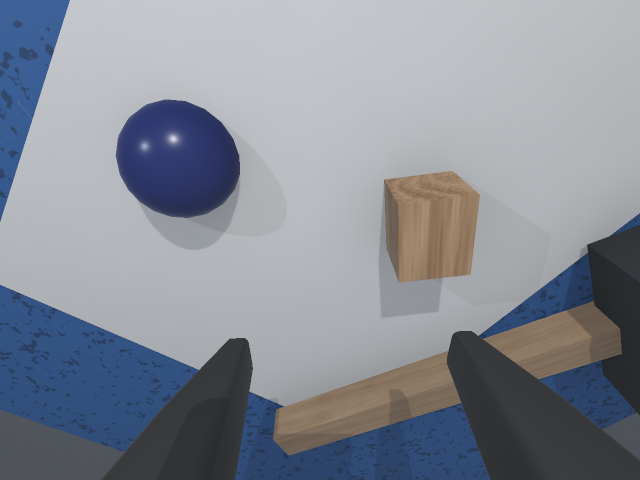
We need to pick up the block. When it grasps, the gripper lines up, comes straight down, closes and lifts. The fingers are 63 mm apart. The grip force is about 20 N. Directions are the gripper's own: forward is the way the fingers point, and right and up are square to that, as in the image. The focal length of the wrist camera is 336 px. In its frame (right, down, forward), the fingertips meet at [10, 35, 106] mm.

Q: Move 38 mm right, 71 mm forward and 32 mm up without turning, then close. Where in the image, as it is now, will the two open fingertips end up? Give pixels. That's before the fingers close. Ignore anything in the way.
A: [351, 177] and [490, 173]

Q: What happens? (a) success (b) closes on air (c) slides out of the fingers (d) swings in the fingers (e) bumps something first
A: a
